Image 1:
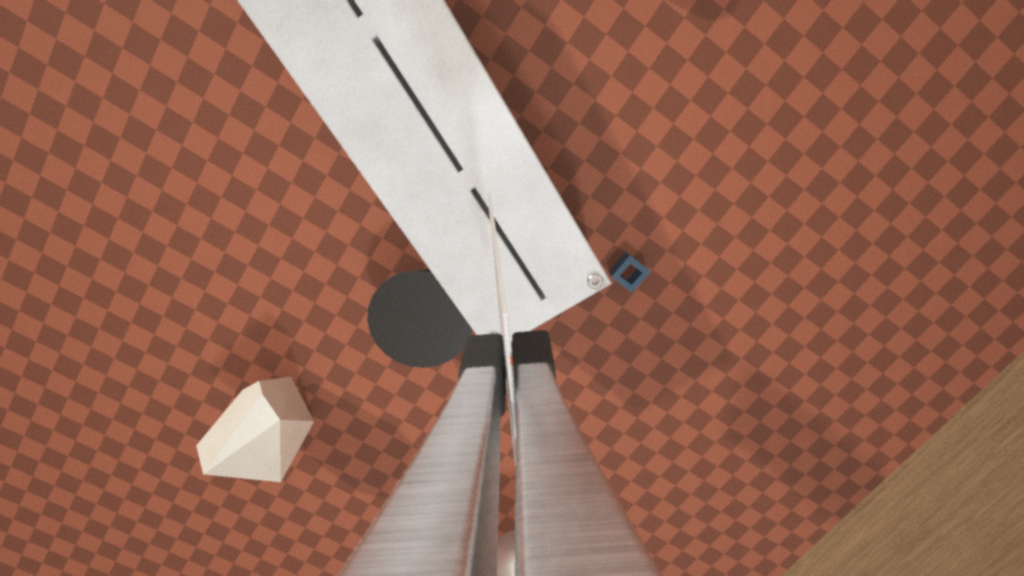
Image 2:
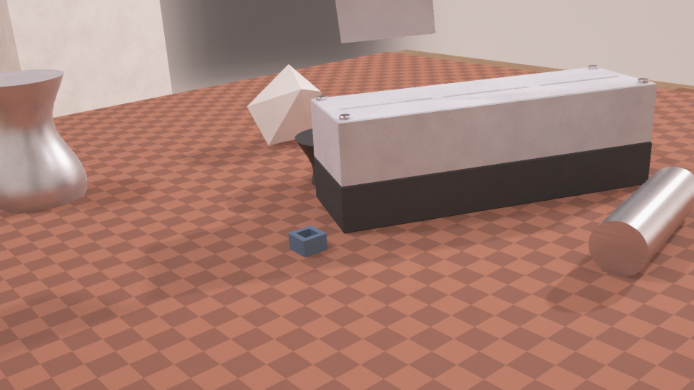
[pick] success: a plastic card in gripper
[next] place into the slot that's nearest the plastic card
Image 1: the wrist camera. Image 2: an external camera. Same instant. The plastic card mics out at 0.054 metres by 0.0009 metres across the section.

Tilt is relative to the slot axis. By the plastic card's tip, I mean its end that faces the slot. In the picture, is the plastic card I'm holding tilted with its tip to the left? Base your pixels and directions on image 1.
Yes
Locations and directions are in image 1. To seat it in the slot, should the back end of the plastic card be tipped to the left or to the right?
left
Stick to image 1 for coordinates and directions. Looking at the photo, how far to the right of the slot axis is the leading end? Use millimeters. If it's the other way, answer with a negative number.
-5.5
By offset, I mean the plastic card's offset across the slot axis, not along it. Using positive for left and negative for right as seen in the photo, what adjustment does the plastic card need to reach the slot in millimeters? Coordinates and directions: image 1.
-5.5 mm
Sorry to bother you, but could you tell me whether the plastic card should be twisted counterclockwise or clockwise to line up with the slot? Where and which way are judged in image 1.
Counterclockwise
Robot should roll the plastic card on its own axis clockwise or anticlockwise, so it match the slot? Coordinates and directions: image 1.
anticlockwise
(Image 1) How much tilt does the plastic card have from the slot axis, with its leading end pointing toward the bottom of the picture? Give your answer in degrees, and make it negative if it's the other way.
-4.5
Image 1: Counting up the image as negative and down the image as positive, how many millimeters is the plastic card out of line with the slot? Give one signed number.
-0.7 mm
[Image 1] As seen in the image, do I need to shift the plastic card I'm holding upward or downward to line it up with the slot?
downward
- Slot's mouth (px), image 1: (510, 246)
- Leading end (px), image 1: (496, 271)
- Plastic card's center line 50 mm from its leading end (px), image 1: (505, 345)
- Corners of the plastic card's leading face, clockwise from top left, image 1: (488, 198), (490, 198), (503, 336), (501, 337)
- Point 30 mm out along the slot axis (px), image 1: (511, 268)
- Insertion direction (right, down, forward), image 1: [-0.03, -0.33, 0.94]
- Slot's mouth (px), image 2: (386, 103)
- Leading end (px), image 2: (387, 38)
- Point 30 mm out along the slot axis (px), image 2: (384, 51)
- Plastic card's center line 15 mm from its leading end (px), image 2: (384, 11)
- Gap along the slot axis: 36.3 mm
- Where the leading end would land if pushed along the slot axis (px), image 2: (389, 101)
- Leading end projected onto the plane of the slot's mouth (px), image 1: (496, 245)
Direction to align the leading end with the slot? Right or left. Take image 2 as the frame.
Left
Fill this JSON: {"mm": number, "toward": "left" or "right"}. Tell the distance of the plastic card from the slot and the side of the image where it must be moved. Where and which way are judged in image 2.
{"mm": 1.9, "toward": "left"}
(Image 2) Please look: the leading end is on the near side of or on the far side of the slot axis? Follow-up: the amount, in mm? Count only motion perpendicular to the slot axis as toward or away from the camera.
Far side, 5.2 mm
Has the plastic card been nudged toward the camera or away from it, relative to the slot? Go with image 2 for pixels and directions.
Away from it
